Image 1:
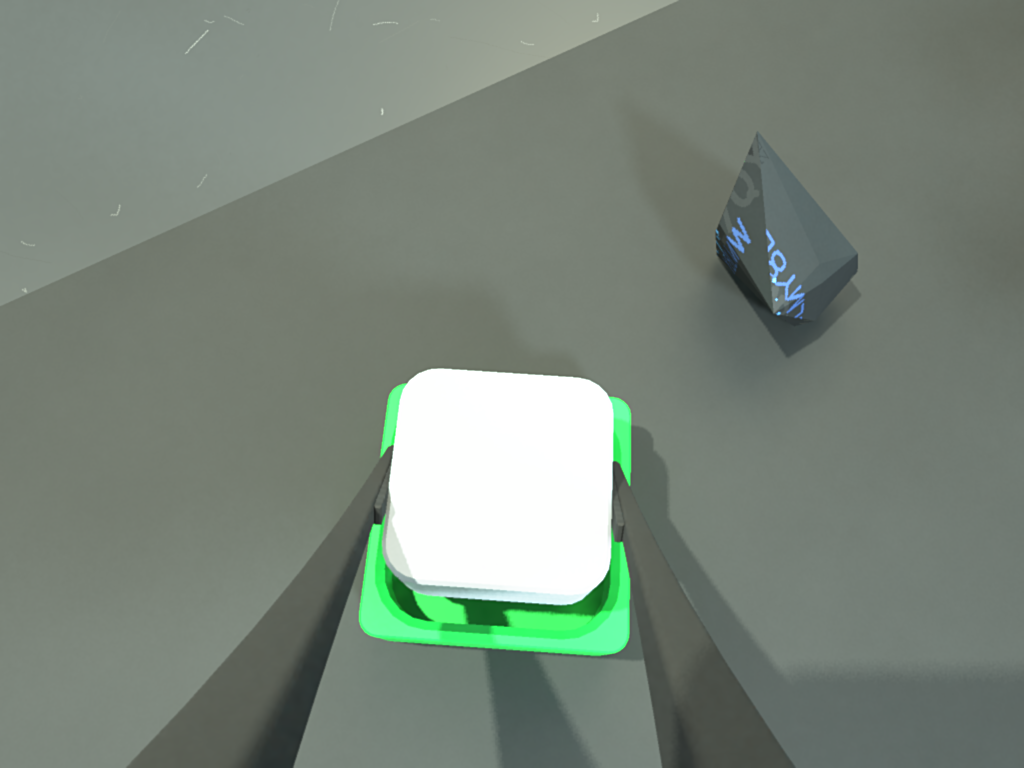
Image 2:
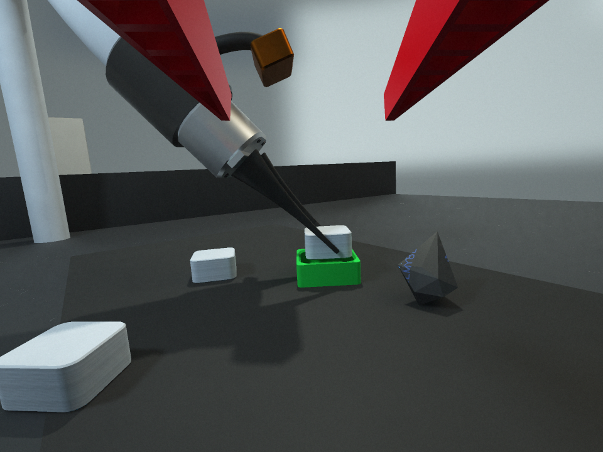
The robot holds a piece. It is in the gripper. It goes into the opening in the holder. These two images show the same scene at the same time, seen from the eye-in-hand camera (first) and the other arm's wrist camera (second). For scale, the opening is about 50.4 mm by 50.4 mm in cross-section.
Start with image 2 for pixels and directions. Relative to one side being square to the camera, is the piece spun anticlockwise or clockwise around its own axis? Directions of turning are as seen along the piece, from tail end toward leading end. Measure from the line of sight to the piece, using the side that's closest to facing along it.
anticlockwise
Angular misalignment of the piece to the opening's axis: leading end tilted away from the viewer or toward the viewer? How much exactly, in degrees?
0 deg
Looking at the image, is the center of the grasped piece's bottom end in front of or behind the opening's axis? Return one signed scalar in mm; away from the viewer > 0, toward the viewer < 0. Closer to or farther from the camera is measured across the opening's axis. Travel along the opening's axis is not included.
0
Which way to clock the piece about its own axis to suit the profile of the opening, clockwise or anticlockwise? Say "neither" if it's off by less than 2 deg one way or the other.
neither
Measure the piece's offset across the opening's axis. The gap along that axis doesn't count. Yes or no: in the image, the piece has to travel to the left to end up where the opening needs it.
Yes
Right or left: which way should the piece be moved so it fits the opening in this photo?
left
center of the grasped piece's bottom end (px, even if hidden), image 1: [501, 500]
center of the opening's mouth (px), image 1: [502, 509]
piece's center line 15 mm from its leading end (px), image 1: [501, 484]
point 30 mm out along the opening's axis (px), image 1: [501, 476]
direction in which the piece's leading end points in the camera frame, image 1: [-0.01, 0.37, 0.93]
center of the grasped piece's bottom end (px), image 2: [327, 253]
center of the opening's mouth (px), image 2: [326, 254]
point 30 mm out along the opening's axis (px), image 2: [324, 225]
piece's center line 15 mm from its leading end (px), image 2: [327, 238]
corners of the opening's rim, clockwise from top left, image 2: [300, 249], [347, 247], [356, 260], [300, 263]
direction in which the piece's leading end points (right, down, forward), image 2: [0.05, 0.98, 0.17]
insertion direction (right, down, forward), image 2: [0.05, 0.98, 0.17]
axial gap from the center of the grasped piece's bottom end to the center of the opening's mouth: 1 mm
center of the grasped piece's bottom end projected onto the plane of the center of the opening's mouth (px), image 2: [327, 254]
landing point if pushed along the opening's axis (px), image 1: [501, 502]
